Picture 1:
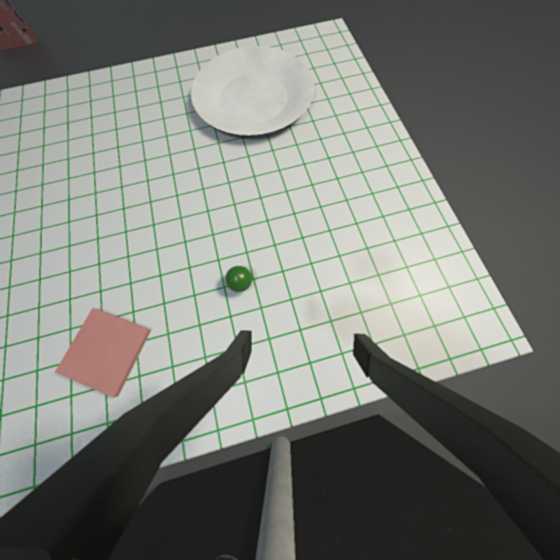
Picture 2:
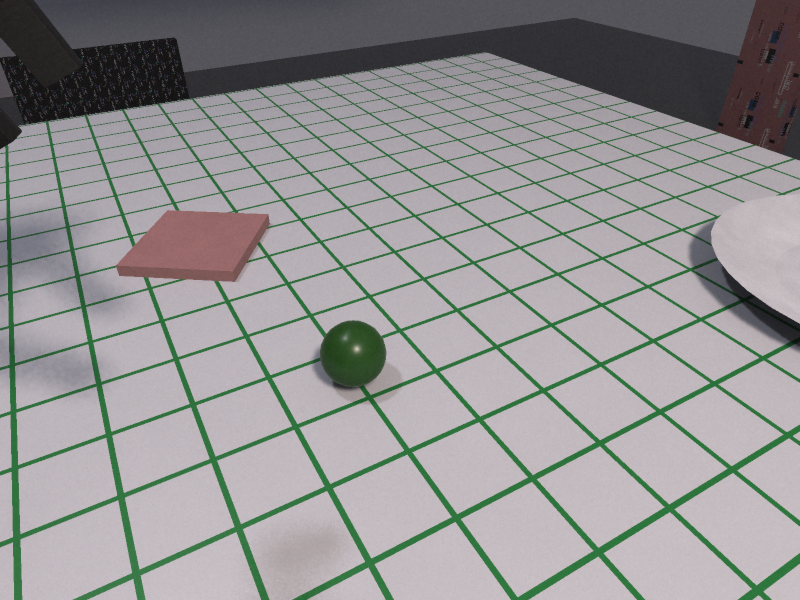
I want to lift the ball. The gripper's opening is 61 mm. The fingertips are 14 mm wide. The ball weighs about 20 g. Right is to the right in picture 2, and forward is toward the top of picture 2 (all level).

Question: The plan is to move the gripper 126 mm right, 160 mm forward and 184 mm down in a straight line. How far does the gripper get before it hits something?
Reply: All the way
